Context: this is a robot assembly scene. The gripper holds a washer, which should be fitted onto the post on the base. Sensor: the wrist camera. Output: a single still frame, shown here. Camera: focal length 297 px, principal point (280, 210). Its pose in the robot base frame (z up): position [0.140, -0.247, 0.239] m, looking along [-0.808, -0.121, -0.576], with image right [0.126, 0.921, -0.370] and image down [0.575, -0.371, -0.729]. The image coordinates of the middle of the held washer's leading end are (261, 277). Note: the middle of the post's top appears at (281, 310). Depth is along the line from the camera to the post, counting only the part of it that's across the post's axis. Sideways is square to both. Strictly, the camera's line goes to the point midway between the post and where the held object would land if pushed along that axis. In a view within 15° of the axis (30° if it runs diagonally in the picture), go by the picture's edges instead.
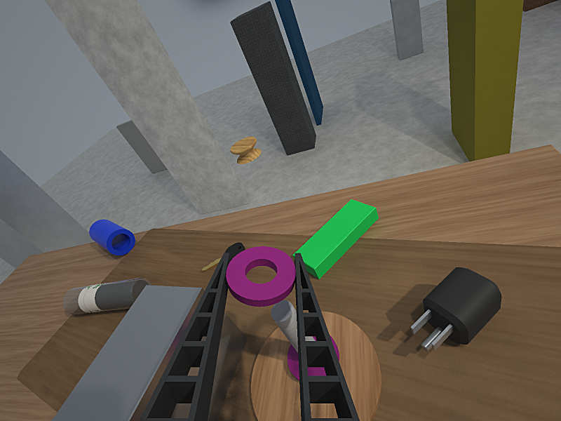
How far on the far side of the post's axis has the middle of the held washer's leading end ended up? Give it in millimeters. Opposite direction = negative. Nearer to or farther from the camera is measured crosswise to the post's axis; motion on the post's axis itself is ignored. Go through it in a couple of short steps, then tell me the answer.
Bottom at (261, 277), post at (281, 310)
Gap along the axis ≈ 27.1 mm
Pushed straight on, it lands at (281, 307)
Its miss has a component of 2.4 px away from the camera
Scale that way ≈ 1.49 px/mm
Offset = 2.4 / 1.49 = 1.6 mm
Answer: 1.6

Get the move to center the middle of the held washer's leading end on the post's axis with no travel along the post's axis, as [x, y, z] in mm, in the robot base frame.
[1.8, -0.2, 0.0]

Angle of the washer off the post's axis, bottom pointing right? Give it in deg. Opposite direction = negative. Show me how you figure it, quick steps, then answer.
Bottom at (261, 277)
10 mm back along its center line: (260, 263)
If it were straight, that would be at (252, 265)
The difference has a component of 7.2 px right
At about 2.16 px/mm, that's 7.2 / 2.16 = 3.3 mm
Its upper end leans asin(3.3 / 10) = 19° that way, so its bottom points left
Answer: -19

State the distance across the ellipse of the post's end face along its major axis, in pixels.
24

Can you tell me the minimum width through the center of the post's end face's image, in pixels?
19

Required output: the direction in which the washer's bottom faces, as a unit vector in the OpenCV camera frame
[0.00, 0.80, 0.61]

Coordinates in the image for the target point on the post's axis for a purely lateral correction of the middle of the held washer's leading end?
(261, 280)
